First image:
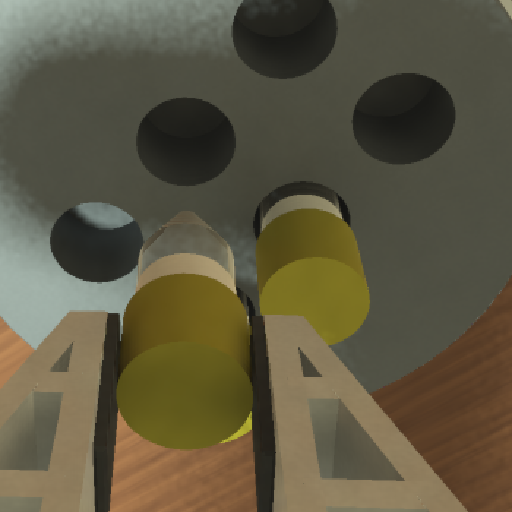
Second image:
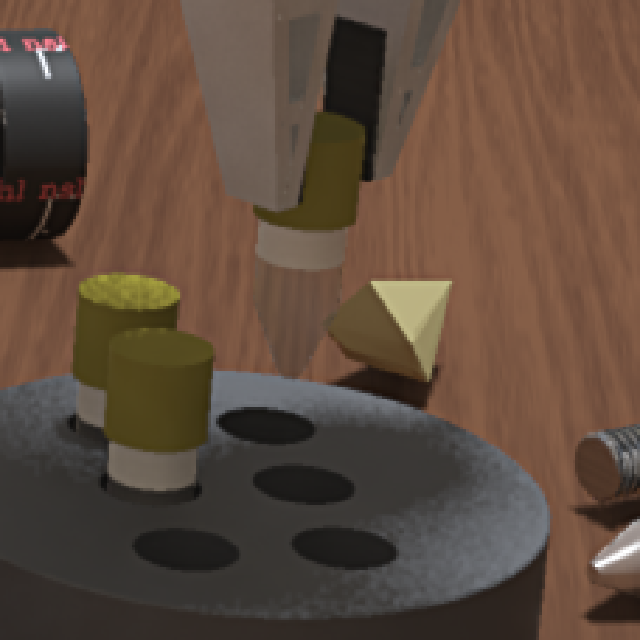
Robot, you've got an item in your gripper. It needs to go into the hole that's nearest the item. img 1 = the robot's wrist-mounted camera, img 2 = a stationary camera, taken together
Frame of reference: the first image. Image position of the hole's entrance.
[185, 142]
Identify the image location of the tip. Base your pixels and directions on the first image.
[186, 220]
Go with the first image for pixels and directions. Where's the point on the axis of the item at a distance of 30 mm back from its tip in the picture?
[185, 347]
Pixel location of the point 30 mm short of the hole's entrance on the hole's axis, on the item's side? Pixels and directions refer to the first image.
[184, 245]
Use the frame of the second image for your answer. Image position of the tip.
[289, 375]
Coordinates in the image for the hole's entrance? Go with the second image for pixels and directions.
[303, 484]
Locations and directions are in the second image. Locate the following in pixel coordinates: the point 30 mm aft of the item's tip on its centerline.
[307, 186]
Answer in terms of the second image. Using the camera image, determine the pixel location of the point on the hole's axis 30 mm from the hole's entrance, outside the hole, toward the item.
[321, 297]
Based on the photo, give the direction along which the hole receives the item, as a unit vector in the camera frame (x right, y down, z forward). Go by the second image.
[-0.07, 0.96, 0.27]
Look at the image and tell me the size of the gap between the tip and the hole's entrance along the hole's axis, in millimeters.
16.3 mm
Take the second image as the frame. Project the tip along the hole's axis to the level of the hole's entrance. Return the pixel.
[280, 476]
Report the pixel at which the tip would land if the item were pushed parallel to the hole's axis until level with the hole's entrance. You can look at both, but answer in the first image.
[187, 167]
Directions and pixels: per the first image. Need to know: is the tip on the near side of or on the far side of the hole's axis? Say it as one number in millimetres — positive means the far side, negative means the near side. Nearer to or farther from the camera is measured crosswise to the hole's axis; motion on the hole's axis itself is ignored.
4.3
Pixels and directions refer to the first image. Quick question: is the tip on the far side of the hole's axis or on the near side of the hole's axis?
Far side
